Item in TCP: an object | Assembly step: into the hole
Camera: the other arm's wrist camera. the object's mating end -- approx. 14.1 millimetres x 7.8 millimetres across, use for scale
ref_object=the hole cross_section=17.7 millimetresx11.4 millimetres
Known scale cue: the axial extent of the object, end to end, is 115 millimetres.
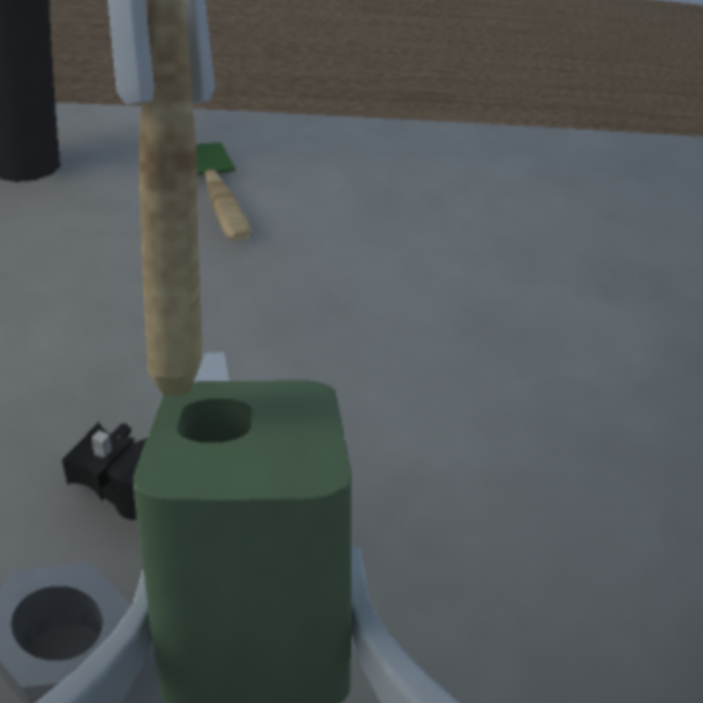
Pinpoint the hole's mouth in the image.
[215, 419]
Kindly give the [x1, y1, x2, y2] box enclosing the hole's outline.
[176, 398, 252, 442]
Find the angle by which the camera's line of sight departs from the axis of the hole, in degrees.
66
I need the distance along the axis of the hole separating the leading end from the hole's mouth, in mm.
4
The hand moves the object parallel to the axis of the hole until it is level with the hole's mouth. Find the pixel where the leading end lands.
[178, 409]
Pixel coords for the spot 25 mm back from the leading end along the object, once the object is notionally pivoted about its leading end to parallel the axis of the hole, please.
[169, 234]
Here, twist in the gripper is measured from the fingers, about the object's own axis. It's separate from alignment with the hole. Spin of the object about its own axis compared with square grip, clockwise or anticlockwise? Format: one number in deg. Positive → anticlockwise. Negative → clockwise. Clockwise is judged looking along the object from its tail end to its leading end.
32
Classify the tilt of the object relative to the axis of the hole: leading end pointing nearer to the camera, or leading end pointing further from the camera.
nearer
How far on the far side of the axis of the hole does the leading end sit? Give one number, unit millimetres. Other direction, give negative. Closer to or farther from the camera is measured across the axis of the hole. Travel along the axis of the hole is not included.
5
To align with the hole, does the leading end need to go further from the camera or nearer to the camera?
nearer
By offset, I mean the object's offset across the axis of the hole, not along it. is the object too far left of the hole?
yes
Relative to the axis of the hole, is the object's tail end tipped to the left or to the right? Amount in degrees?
0 degrees
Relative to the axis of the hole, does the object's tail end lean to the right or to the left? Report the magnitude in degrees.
0 degrees
